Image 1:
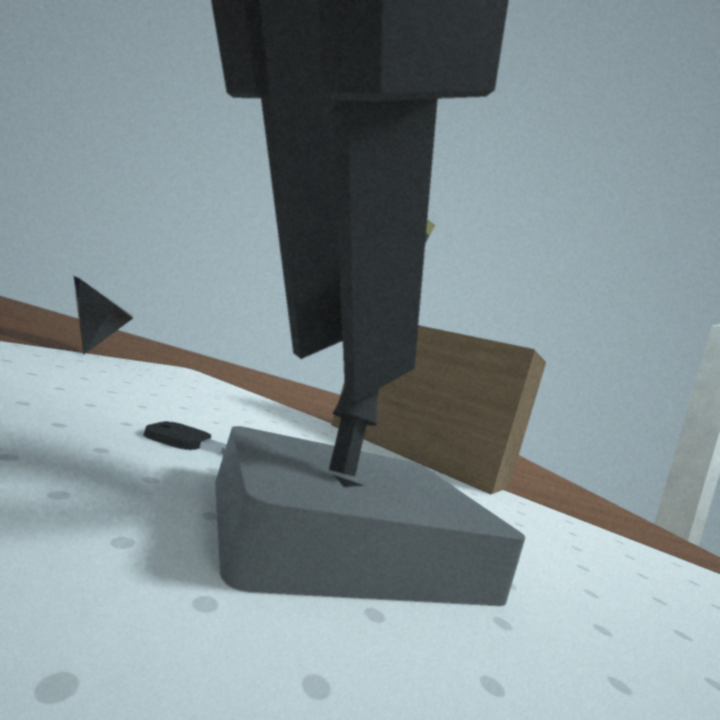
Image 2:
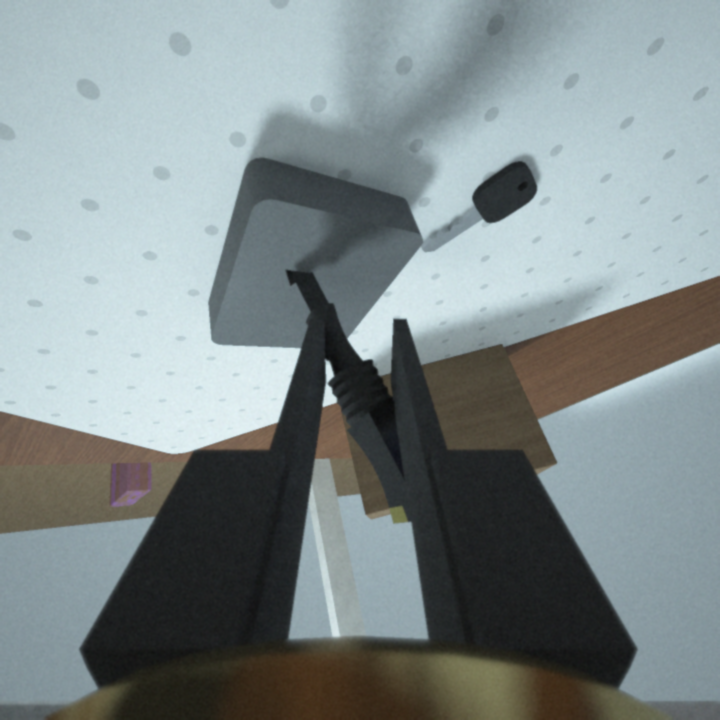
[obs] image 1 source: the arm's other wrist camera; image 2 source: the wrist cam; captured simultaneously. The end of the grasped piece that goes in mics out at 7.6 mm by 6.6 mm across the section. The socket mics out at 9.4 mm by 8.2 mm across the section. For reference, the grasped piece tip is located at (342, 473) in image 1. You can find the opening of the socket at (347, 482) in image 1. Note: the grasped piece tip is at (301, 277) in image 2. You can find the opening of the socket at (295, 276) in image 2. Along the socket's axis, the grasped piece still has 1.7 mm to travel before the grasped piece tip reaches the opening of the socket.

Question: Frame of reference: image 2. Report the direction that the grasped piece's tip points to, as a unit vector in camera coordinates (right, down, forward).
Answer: [-0.45, -0.86, 0.22]
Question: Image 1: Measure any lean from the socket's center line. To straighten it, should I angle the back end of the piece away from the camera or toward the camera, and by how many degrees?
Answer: Toward the camera, 17 degrees
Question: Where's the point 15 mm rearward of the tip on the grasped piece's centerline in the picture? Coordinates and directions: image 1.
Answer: (354, 419)
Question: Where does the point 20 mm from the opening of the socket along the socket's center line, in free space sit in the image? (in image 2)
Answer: (305, 323)
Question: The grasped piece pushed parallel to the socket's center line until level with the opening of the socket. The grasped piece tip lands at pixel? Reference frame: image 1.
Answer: (340, 479)
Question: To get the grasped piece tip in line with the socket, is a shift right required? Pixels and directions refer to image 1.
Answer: yes
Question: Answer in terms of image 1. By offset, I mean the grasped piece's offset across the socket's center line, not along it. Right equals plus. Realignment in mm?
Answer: 1.9 mm
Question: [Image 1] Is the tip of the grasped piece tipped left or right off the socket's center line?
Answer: right
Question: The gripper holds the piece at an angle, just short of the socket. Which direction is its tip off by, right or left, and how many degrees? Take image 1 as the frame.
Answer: Right, 4 degrees
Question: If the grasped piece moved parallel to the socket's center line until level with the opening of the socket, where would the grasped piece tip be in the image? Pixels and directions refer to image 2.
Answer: (300, 274)
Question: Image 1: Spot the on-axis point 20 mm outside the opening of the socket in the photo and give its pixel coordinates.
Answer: (368, 410)
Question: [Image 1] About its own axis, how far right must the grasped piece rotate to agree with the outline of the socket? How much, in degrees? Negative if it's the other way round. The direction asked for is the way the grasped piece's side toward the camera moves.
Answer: -10
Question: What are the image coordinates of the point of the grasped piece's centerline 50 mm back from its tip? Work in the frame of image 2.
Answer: (367, 406)
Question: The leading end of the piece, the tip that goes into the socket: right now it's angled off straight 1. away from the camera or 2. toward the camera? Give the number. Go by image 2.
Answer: 2
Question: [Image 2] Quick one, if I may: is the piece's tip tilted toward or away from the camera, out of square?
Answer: Toward
